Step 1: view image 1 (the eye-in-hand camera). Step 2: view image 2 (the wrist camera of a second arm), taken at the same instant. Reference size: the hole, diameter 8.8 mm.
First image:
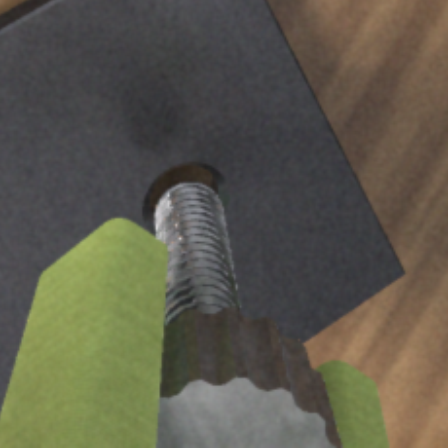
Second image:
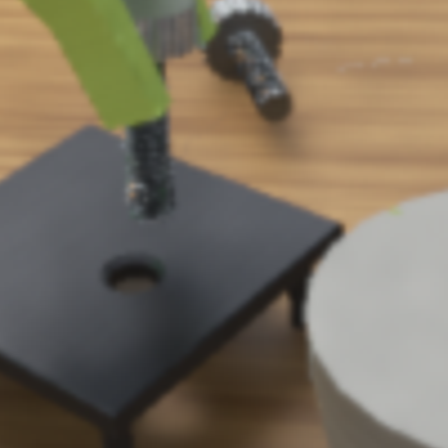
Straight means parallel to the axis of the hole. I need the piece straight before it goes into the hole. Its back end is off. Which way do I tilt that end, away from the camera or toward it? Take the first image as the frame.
Away from the camera.
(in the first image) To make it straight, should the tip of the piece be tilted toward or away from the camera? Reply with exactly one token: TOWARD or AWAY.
TOWARD
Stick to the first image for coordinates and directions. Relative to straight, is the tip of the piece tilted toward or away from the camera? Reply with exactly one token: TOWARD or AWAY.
AWAY
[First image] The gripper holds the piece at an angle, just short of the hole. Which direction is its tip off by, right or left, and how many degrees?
Right, 8 degrees
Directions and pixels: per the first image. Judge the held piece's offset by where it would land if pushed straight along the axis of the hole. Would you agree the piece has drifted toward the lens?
Yes
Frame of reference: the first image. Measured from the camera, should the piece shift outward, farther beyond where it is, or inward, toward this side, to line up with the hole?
Outward
